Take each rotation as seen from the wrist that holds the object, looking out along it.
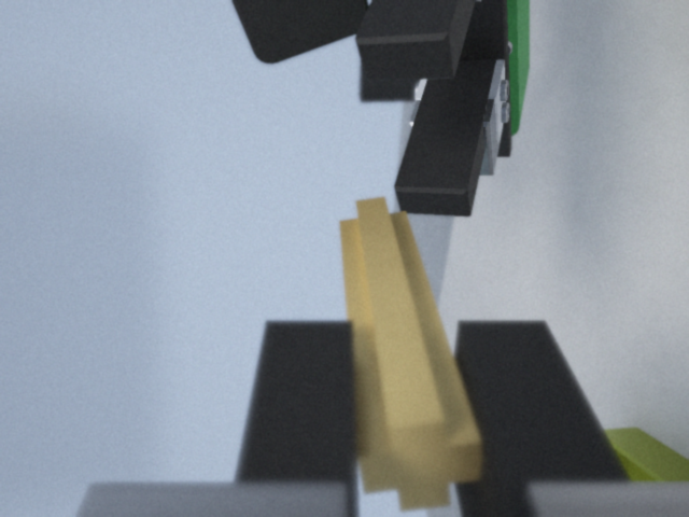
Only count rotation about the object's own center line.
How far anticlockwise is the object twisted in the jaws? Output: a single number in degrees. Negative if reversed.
8

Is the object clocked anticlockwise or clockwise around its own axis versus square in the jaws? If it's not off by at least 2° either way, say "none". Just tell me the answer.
Anticlockwise
